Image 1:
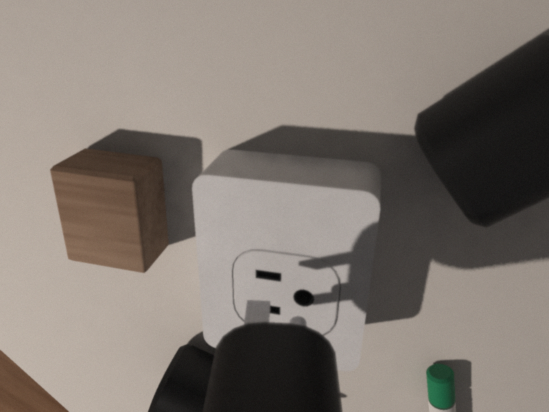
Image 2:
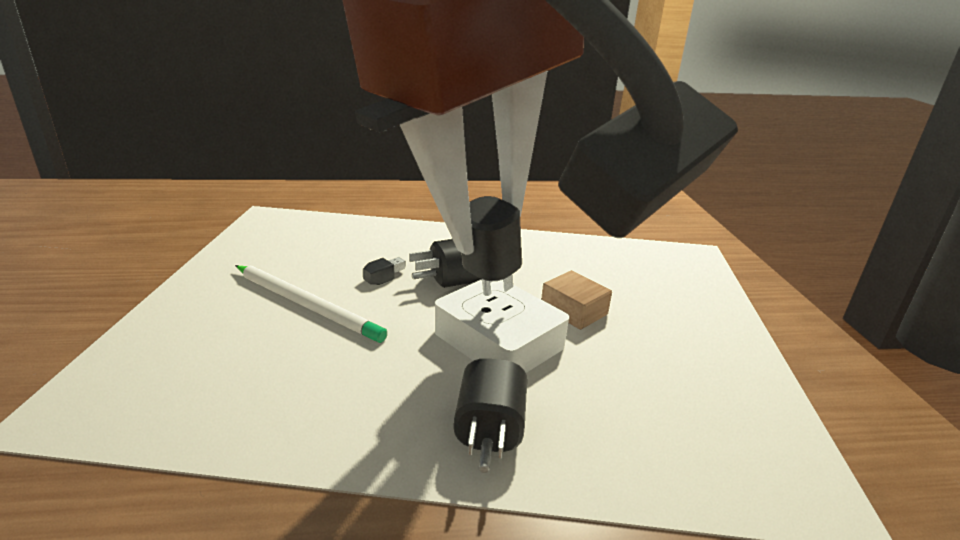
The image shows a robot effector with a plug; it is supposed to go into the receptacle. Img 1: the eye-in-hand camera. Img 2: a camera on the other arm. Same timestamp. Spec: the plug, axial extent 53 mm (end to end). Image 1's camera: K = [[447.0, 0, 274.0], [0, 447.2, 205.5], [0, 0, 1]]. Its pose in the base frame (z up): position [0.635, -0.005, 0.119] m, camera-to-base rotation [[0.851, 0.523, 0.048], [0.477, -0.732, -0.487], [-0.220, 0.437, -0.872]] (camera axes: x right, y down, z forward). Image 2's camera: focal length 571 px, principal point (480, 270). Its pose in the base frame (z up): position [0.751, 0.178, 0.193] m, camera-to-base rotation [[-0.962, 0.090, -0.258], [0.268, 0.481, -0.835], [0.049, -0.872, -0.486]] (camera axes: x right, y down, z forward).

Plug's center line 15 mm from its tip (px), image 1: (275, 361)
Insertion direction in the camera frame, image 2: [-0.05, 0.87, 0.49]
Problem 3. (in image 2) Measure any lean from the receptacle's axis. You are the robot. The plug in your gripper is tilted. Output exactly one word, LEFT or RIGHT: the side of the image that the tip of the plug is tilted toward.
RIGHT
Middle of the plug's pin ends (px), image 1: (276, 320)
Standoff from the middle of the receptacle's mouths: 11.9 mm
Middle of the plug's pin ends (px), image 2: (494, 289)
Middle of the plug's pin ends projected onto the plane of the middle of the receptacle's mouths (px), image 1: (285, 294)
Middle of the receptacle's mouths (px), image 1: (284, 295)
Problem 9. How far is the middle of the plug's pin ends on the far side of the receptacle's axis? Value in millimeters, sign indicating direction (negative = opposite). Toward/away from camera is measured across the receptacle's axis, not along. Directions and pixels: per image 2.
-0.3
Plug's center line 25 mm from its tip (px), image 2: (491, 253)
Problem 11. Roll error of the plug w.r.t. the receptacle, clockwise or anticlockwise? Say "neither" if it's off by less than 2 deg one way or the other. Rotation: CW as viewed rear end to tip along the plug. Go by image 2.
neither
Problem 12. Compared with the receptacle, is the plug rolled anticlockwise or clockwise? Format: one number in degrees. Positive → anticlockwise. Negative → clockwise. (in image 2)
-1
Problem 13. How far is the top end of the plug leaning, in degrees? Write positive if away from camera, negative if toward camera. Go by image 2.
-8°
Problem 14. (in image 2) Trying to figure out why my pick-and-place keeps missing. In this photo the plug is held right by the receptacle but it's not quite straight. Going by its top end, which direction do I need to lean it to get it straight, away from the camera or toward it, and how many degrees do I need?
Away from the camera, 8°
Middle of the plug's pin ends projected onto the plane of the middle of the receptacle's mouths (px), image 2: (493, 306)
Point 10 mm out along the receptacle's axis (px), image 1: (277, 316)
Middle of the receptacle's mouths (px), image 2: (493, 306)
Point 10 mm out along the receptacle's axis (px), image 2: (494, 291)
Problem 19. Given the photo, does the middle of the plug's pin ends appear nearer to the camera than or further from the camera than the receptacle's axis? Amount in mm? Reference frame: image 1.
0.2 mm nearer
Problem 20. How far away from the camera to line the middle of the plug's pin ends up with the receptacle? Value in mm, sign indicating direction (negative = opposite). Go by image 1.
0.2
